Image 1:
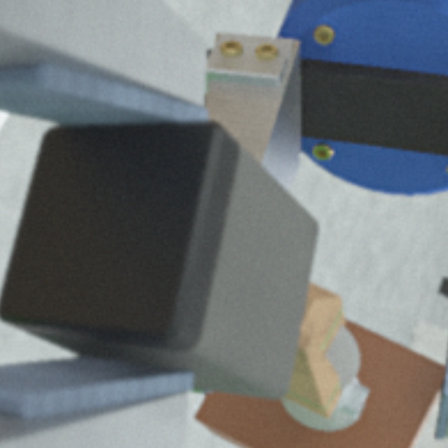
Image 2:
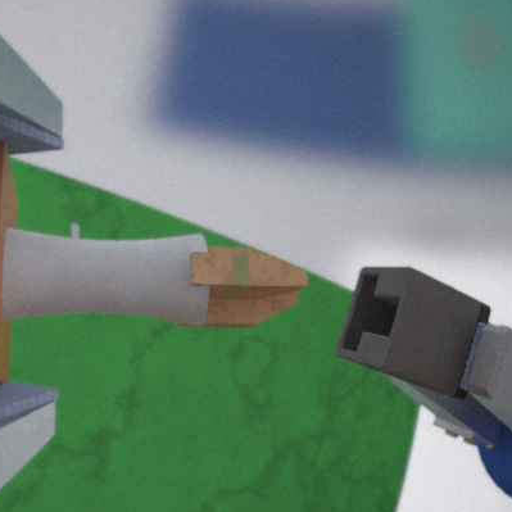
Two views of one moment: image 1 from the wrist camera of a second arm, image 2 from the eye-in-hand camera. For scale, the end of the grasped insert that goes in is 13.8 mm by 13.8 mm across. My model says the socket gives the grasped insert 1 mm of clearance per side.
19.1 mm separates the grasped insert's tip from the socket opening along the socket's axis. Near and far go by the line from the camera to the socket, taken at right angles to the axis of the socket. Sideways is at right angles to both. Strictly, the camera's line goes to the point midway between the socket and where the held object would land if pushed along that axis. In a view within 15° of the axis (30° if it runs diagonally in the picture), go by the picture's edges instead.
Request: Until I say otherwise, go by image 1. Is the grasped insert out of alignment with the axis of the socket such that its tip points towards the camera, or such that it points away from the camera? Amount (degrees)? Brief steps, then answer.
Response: Tip at (294, 318)
50 mm back along its center line: (320, 391)
If it were straight, that would be at (403, 398)
The difference has a component of 67.2 px away from the camera
At about 5.39 px/mm, that's 67.2 / 5.39 = 12.5 mm
Its tail end leans asin(12.5 / 50) = 14° that way, so its tip points towards the camera
=> 14° towards
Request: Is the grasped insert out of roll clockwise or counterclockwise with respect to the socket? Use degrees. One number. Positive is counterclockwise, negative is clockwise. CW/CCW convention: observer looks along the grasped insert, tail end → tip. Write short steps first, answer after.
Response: Across its tip, its midline runs from (283, 339) to (305, 296)
Matched to the socket, that would run from (289, 341) to (299, 294)
So it's rolled about 16° counterclockwise
=> 16
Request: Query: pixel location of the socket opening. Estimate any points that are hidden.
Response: (222, 301)
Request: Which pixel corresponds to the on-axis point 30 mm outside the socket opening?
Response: (320, 366)
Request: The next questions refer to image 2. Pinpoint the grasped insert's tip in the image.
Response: (300, 283)
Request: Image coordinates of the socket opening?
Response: (371, 313)
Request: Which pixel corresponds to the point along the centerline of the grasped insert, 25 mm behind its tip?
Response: (165, 278)
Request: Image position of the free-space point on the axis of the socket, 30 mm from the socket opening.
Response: (241, 262)
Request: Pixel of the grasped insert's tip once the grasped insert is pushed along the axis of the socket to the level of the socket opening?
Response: (381, 315)
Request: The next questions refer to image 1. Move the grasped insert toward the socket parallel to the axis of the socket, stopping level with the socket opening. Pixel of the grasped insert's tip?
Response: (228, 269)
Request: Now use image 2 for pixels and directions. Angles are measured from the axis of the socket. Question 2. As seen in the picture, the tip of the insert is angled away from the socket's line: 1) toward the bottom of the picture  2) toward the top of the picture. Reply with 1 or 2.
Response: 2
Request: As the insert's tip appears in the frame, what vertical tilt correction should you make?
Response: Tip tilted down
